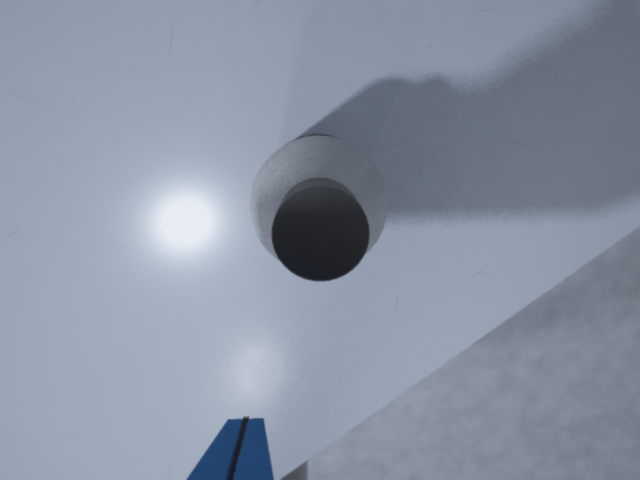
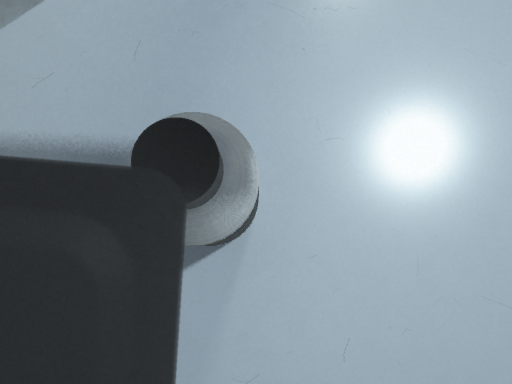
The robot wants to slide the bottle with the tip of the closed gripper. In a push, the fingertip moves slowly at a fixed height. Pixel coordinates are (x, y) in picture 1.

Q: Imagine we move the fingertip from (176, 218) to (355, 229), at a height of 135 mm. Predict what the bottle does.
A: It starts to tip over.
